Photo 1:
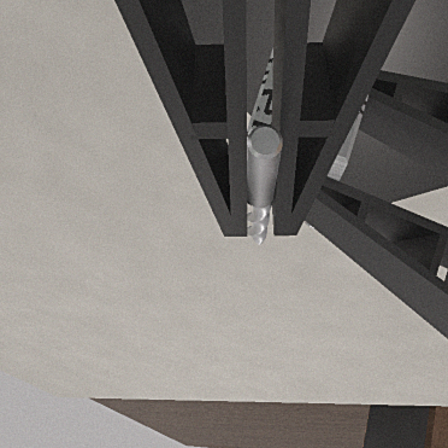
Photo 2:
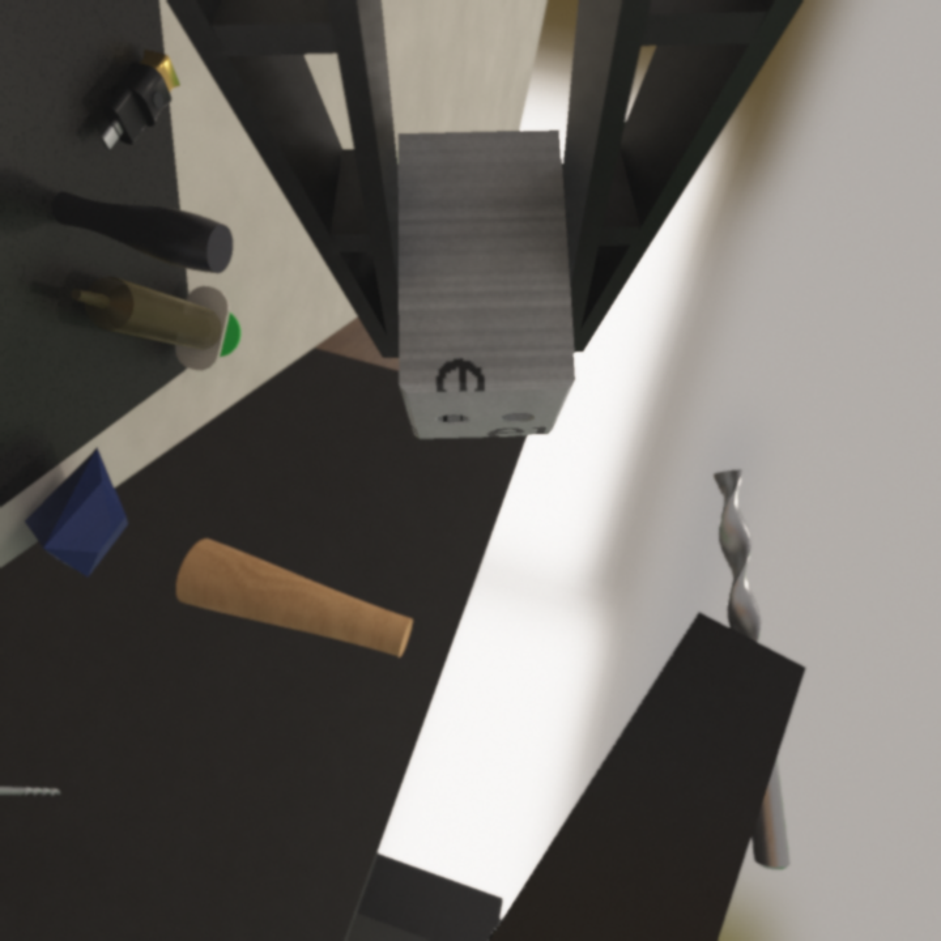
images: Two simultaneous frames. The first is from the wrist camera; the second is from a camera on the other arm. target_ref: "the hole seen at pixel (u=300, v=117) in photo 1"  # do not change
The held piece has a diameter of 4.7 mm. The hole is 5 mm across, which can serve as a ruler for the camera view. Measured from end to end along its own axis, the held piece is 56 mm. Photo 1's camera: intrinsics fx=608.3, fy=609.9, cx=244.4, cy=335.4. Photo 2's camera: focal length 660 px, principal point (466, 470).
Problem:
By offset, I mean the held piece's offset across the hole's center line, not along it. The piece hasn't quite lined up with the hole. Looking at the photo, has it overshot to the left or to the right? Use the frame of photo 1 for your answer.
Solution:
It has overshot to the left.
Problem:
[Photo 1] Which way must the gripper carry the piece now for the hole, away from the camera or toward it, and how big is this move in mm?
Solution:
Away from the camera, 32 mm.
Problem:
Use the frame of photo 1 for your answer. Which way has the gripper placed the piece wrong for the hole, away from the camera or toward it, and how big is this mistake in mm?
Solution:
Toward the camera, 32 mm.
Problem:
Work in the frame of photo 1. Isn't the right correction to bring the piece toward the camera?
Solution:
No
